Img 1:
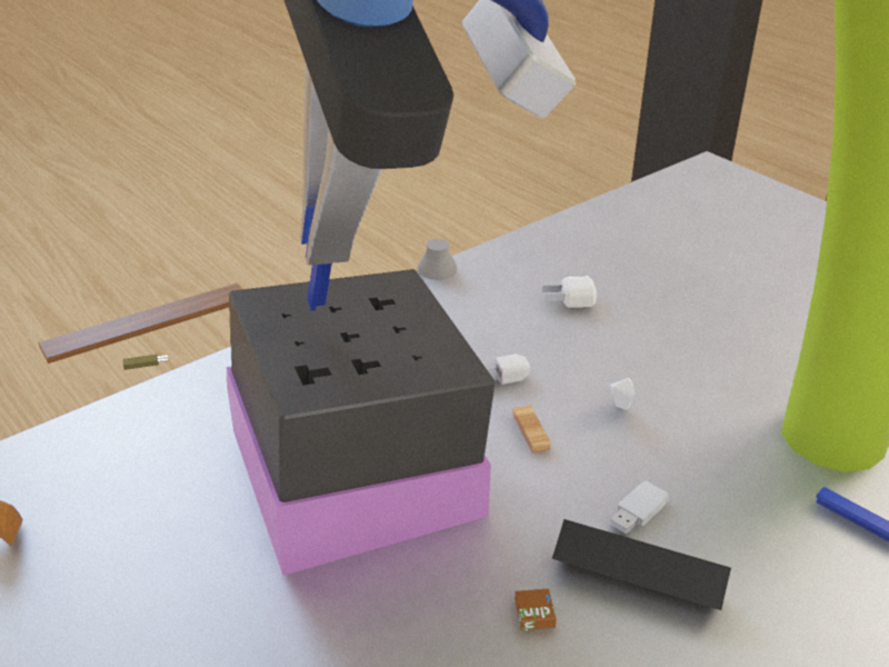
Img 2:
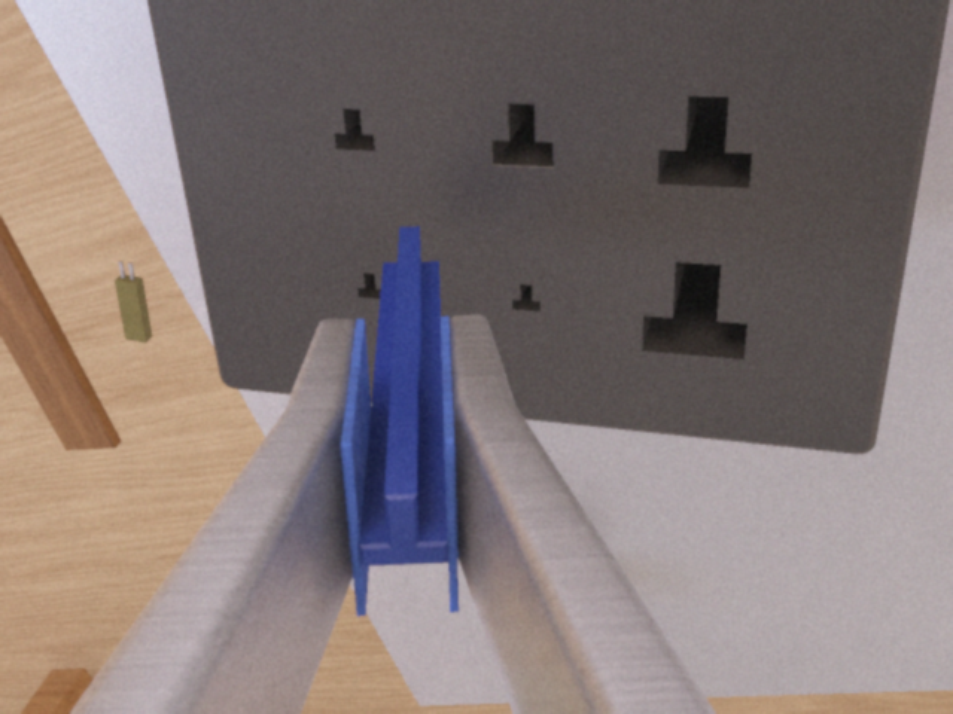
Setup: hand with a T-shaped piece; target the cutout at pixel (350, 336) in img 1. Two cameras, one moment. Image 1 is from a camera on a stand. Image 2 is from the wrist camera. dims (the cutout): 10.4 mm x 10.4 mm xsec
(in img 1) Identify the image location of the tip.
(316, 304)
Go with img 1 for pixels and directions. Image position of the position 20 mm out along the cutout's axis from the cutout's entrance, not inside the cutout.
(352, 306)
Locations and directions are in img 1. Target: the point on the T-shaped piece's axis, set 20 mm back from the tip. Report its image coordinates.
(320, 280)
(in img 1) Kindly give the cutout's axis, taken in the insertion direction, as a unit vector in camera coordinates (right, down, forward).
[-0.09, 0.83, 0.55]
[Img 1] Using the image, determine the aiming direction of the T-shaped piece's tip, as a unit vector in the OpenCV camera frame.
[-0.20, 0.63, 0.75]
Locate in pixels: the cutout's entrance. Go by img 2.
(521, 135)
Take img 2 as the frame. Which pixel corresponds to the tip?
(410, 252)
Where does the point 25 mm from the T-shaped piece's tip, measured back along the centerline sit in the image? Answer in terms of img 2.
(408, 321)
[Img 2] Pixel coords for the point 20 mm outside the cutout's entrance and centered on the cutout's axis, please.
(491, 176)
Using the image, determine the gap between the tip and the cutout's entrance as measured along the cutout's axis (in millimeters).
14.0
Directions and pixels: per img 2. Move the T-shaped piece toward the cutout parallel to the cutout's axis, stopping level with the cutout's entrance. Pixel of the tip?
(435, 220)
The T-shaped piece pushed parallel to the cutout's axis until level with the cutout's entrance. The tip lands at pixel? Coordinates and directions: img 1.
(316, 325)
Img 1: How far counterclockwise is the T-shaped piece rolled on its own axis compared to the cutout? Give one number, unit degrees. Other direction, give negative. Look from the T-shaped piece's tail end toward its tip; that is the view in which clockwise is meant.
-2
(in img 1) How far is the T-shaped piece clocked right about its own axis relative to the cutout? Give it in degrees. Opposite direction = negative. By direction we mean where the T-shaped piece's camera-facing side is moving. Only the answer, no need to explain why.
-2
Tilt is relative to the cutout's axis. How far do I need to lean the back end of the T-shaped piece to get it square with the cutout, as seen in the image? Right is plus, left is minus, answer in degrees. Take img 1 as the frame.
-5°
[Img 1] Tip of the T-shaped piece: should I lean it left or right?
Right.
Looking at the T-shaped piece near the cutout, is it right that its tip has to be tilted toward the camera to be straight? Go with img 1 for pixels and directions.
Yes
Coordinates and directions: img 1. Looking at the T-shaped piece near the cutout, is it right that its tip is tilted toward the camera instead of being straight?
No
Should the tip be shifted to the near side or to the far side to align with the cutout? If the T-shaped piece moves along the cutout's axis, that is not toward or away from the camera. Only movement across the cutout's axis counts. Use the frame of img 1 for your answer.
near side
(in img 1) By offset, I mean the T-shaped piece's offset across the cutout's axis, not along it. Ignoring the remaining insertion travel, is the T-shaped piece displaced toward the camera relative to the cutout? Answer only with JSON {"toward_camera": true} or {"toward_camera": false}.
{"toward_camera": false}
